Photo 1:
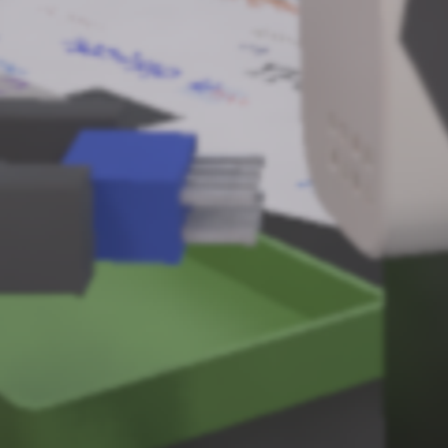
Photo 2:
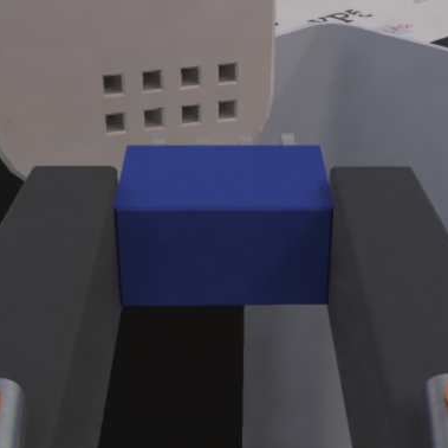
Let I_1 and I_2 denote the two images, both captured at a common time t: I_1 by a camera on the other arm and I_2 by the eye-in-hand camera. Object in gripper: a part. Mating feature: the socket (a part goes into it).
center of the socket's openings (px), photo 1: (349, 157)
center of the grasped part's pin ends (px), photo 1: (260, 197)
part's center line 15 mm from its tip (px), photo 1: (146, 194)
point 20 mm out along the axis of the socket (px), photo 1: (200, 171)
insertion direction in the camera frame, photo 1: [0.99, -0.09, 0.08]
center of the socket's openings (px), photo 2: (172, 98)
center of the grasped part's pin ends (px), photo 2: (224, 158)
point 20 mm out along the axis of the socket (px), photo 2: (223, 156)
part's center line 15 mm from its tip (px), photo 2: (224, 212)
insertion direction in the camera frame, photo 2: [-0.37, -0.48, 0.79]
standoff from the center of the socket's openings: 12.8 mm
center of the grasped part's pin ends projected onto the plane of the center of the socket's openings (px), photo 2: (191, 121)
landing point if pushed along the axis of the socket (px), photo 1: (355, 188)
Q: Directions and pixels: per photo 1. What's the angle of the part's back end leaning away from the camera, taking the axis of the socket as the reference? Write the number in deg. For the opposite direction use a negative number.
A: 18
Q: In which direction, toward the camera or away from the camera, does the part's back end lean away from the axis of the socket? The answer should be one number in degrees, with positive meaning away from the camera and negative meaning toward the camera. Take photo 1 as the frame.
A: 18
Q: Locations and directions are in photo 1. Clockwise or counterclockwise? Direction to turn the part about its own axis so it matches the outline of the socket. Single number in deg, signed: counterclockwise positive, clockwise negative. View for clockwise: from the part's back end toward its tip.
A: 0
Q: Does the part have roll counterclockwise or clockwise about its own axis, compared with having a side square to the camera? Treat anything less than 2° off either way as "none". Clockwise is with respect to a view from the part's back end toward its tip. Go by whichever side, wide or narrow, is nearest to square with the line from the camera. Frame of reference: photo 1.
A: clockwise
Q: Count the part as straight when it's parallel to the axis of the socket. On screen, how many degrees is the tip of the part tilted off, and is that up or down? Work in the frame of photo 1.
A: 7°, down
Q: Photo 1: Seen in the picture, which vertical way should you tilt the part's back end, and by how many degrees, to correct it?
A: Down, 7°
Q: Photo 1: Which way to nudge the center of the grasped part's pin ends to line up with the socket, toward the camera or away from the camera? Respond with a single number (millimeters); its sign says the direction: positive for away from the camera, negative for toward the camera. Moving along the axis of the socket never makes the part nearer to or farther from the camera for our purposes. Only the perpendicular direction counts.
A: 1.3
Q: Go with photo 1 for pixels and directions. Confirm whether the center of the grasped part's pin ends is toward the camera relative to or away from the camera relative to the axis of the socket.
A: toward
